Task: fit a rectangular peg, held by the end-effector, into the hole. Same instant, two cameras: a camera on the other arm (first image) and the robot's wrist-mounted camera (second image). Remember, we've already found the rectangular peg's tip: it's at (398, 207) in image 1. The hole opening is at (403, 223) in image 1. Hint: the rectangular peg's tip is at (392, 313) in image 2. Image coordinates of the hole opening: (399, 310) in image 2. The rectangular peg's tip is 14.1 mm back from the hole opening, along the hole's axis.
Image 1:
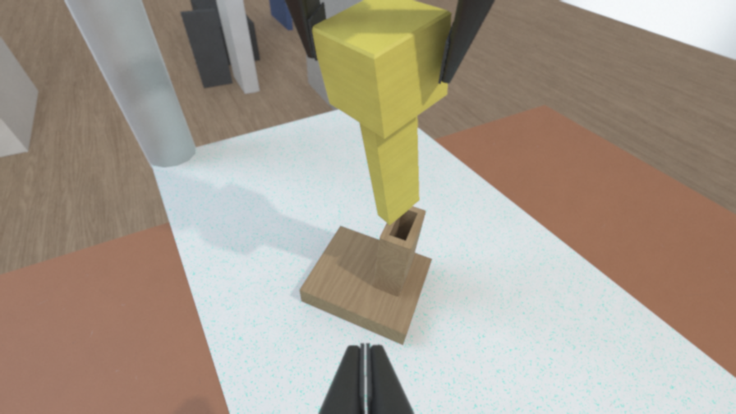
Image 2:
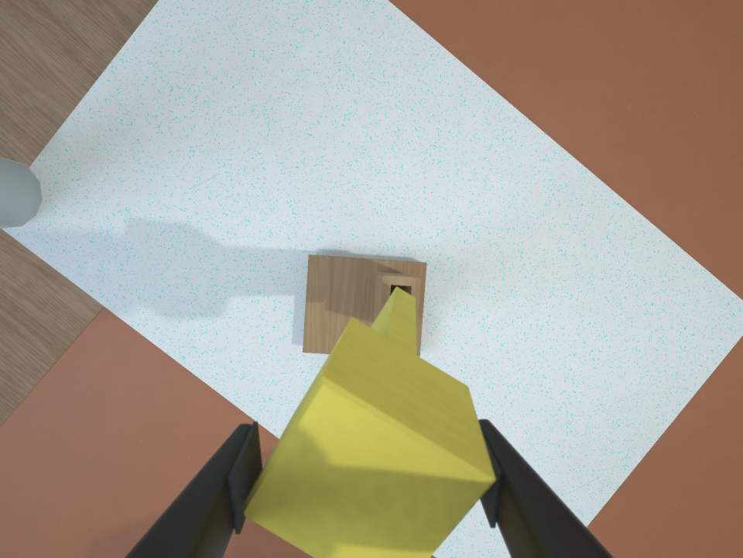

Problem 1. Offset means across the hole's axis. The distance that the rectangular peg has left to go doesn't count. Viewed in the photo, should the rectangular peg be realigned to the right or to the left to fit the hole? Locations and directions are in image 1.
Right

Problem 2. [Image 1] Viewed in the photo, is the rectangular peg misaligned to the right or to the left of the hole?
Left

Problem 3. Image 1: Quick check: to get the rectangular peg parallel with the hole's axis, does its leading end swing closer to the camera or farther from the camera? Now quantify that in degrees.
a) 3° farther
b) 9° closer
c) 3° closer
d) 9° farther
b

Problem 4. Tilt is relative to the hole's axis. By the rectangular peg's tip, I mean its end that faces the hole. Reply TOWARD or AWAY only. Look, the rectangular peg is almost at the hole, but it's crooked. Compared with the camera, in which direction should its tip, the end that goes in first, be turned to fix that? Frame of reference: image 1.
TOWARD

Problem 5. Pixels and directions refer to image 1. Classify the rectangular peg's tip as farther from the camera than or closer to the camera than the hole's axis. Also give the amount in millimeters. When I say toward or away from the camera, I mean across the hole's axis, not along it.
0.8 mm farther

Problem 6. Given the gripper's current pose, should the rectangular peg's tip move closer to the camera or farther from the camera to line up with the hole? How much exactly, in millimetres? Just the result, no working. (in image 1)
0.8 mm closer

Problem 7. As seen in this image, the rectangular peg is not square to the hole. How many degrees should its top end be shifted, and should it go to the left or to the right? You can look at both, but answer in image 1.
10 degrees, to the right

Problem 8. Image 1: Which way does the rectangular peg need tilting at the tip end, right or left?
Left

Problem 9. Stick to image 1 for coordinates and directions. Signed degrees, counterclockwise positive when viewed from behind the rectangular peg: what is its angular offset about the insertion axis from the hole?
-27

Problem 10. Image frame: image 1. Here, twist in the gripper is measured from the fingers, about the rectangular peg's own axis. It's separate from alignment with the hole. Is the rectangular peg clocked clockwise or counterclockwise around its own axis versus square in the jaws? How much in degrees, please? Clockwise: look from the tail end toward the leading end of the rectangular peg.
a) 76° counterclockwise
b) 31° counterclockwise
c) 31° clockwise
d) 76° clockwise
c

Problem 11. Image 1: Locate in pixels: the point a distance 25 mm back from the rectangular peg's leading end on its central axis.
(396, 184)

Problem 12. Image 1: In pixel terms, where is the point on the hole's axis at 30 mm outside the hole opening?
(410, 193)

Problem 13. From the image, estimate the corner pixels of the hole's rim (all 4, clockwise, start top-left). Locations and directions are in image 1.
(402, 207), (417, 213), (405, 241), (388, 235)

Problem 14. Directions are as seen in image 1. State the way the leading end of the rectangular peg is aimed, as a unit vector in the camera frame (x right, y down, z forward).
[0.14, 0.60, 0.79]

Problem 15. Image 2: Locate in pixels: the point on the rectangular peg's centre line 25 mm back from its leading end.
(389, 329)

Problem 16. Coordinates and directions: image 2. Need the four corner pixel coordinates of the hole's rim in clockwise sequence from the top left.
(390, 284), (411, 286), (408, 335), (387, 333)

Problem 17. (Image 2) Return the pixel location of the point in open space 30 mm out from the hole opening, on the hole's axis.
(406, 318)

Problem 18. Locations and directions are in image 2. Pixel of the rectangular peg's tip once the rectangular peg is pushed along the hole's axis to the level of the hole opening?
(389, 309)

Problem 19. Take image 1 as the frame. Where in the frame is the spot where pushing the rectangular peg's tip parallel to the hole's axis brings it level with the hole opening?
(396, 221)

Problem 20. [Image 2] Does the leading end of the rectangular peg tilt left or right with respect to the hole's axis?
Right

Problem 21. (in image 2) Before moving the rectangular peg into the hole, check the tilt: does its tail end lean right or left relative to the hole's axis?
Left
